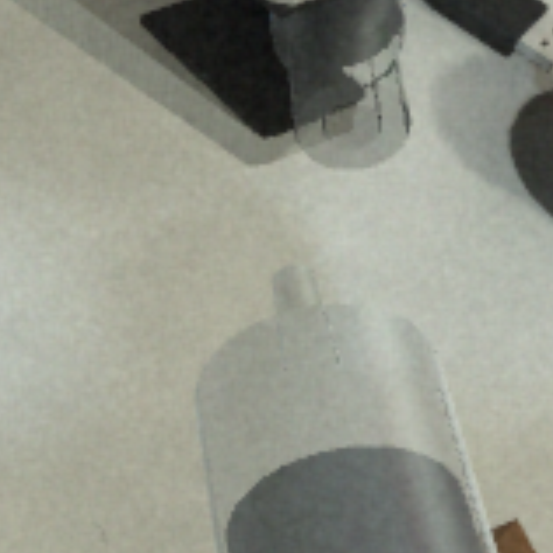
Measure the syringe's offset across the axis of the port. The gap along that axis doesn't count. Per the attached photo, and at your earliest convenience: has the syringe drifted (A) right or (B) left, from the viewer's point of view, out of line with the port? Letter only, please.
B
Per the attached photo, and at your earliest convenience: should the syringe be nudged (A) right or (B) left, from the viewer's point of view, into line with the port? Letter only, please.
A
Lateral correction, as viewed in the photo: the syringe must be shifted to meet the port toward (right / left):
Right
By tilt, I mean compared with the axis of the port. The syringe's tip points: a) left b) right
a
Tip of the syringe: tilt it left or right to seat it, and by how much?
Right by 5°
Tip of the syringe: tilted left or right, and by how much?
Left by 5°
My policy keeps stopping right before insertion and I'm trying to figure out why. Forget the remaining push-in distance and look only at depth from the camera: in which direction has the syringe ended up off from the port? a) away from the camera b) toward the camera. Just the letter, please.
b
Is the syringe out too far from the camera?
No
